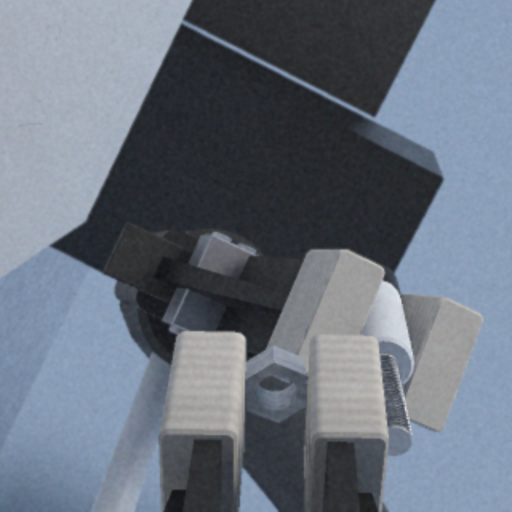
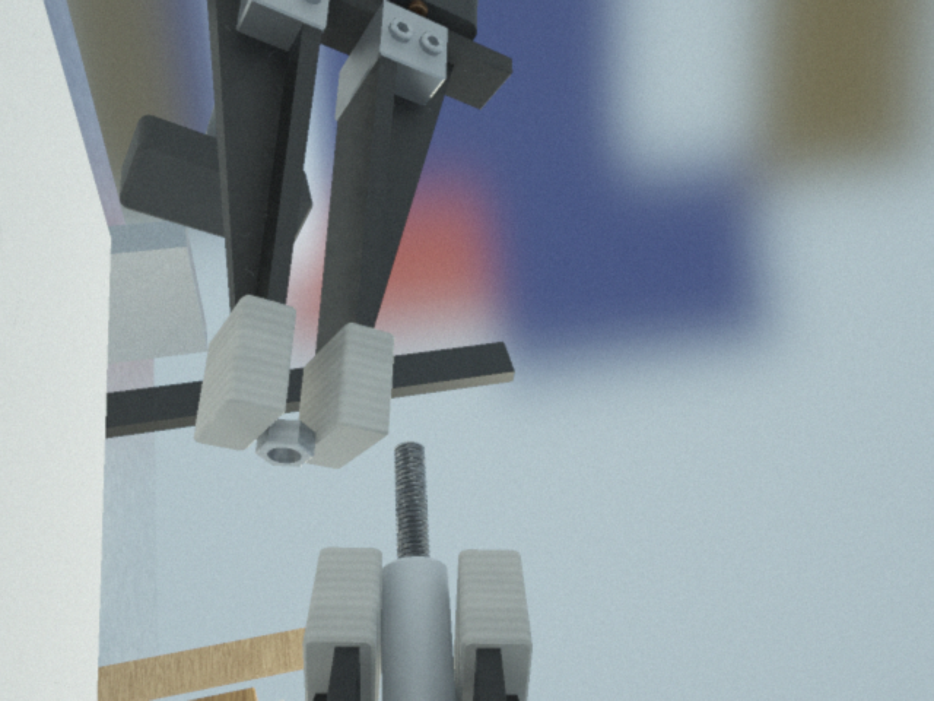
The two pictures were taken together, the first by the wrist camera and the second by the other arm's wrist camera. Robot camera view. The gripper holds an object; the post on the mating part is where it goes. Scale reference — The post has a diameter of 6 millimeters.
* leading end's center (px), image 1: [275, 374]
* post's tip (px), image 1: [394, 441]
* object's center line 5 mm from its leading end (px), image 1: [276, 392]
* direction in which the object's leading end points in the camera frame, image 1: [-0.08, -0.33, 0.94]
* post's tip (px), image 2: [409, 448]
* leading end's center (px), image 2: [284, 455]
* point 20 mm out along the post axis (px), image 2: [406, 360]
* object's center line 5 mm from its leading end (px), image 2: [287, 432]
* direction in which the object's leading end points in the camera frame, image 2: [0.00, 0.82, -0.57]
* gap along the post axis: 0.4 mm
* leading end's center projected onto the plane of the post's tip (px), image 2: [284, 457]
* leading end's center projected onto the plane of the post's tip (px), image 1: [275, 372]
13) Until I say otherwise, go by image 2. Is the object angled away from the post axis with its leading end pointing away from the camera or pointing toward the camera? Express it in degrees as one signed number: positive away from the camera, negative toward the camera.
1
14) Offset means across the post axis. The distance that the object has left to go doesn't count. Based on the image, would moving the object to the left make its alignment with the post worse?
Yes
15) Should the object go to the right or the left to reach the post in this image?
The right
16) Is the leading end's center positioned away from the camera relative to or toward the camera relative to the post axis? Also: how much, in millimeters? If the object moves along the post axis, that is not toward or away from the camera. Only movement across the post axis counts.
3.4 mm away
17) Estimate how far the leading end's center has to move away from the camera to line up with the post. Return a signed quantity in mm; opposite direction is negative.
-3.4
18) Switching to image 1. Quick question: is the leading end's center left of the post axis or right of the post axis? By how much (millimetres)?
18.8 mm left
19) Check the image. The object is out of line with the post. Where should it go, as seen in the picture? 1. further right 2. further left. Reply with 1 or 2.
1
